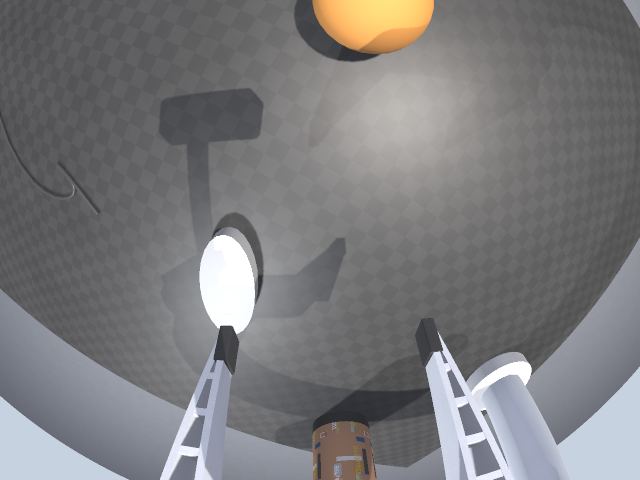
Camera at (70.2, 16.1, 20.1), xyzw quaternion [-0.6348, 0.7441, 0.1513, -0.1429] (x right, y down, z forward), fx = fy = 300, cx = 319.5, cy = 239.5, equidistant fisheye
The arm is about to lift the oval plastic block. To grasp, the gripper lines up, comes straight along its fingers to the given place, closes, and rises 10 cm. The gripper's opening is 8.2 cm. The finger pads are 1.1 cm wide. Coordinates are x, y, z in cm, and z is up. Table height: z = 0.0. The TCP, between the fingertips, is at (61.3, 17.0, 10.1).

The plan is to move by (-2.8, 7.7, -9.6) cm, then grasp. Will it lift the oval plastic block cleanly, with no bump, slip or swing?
Yes

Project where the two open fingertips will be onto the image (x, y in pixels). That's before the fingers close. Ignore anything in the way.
(186, 287) and (282, 287)
